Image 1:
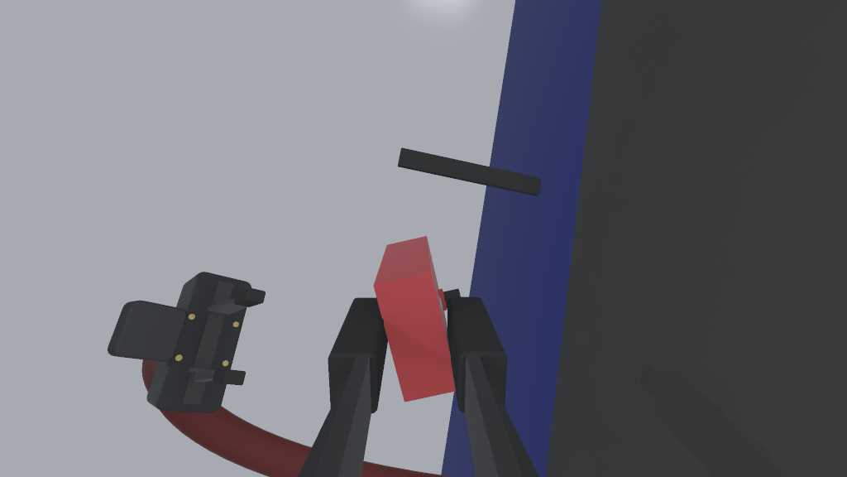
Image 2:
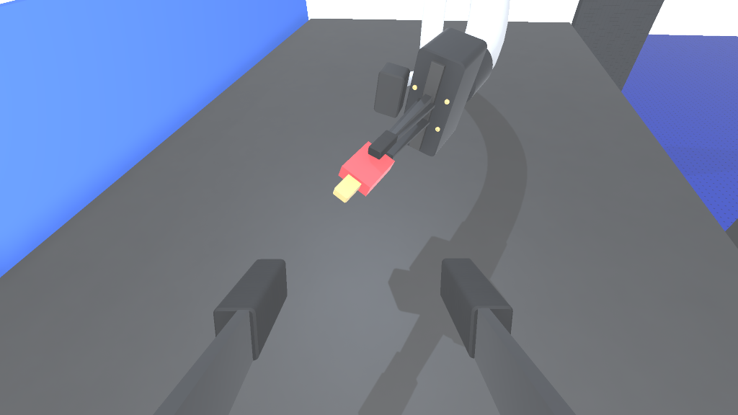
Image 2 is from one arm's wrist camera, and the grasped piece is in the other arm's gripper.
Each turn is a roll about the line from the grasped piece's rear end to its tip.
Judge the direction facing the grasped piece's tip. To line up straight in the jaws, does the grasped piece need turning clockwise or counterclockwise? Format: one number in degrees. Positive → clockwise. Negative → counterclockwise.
-13
